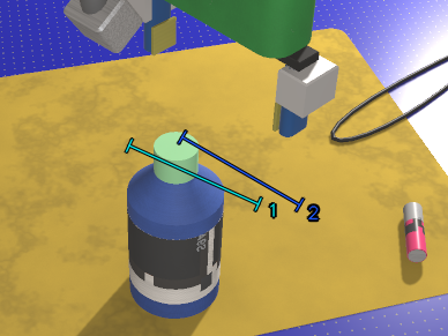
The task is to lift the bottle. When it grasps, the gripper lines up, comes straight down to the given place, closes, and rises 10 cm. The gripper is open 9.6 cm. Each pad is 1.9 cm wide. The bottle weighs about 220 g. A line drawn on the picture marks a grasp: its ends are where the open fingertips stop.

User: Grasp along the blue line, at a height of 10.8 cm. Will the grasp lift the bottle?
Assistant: No
